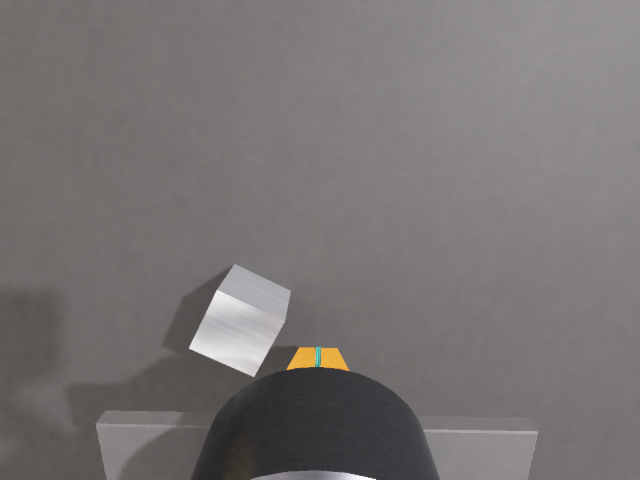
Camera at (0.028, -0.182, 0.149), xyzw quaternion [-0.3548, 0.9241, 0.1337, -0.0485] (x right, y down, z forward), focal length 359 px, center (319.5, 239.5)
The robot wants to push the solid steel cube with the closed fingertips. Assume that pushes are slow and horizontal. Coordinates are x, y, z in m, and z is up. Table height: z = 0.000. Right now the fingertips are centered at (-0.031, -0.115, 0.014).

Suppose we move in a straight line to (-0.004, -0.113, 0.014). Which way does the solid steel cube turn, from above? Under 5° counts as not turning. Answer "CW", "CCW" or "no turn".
CCW

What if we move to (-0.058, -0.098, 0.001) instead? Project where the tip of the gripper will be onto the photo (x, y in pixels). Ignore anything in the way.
(335, 390)

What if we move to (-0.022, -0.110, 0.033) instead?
(290, 374)
